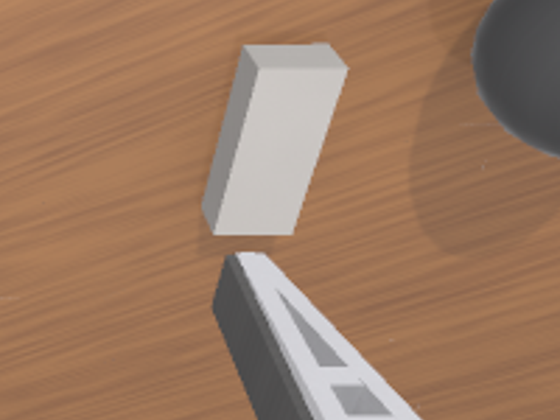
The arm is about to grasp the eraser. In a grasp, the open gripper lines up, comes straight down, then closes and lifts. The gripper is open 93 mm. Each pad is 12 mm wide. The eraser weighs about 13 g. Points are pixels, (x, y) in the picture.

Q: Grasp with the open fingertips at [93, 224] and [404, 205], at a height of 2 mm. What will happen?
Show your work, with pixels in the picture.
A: Way in: clear.
The fingers overlap it by 10 mm from their tips.
Width at the pads: 22 mm
Once gripped, the pads press on it head-on.
Weight: about 13 g
Center of mass: [268, 143], 28 mm horizontally from the middle of where it's gripped
The pads can hold that.
Answer: It's held firmly, and lifts cleanly.
